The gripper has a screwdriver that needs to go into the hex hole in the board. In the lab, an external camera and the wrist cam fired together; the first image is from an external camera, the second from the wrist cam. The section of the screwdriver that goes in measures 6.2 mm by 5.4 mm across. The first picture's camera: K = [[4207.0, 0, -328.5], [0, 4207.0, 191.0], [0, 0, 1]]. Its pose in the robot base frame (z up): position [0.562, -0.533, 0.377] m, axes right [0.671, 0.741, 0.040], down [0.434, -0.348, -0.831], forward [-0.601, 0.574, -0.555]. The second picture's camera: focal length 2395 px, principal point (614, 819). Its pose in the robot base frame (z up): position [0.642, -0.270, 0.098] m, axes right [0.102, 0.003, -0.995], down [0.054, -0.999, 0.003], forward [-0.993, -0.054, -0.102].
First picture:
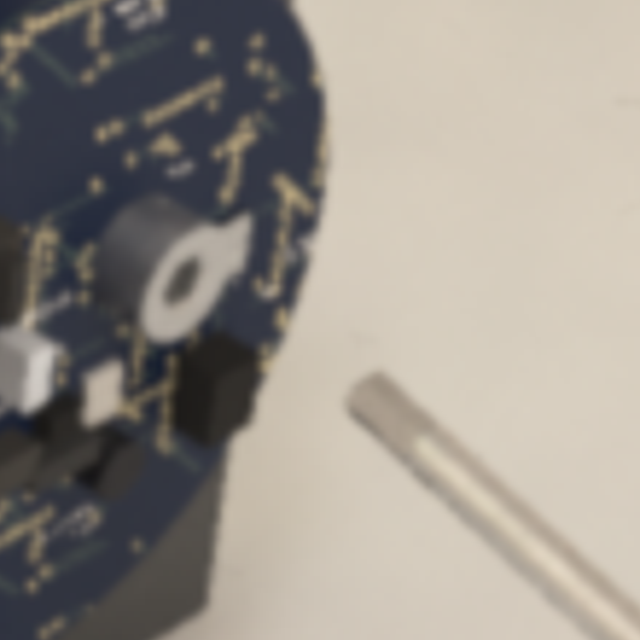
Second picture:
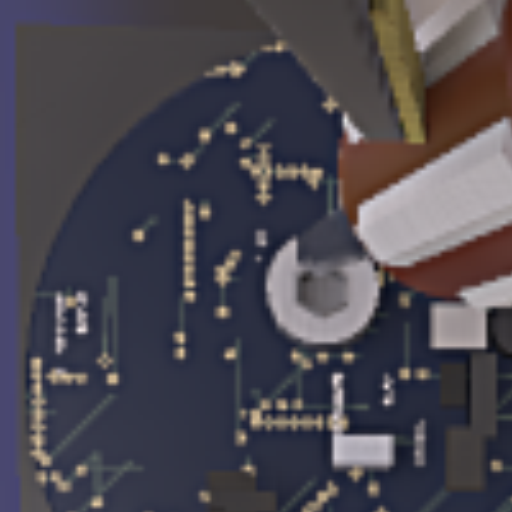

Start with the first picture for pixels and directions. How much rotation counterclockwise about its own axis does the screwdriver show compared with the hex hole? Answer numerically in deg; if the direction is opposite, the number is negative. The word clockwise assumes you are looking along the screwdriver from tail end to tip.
0
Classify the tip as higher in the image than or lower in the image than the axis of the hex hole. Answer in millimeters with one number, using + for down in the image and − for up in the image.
0
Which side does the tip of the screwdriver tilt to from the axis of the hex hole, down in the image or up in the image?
Up
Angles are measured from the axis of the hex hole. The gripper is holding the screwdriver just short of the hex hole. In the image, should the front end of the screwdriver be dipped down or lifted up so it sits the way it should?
down
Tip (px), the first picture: (363, 390)
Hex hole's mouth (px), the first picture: (186, 284)
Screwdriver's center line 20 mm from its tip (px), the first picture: (487, 505)
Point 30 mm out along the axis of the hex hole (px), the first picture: (389, 406)
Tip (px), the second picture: (318, 252)
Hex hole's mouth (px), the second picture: (322, 287)
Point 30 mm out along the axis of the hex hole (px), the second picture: (318, 246)
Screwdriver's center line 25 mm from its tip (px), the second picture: (352, 233)
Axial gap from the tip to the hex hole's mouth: 26 mm
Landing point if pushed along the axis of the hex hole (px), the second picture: (322, 287)
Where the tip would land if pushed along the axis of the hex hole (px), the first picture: (187, 284)
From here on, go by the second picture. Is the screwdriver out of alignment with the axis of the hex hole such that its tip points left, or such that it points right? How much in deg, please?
10° left
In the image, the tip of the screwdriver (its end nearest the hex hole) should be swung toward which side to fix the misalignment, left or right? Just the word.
right
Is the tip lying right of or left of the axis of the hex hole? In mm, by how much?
0 mm
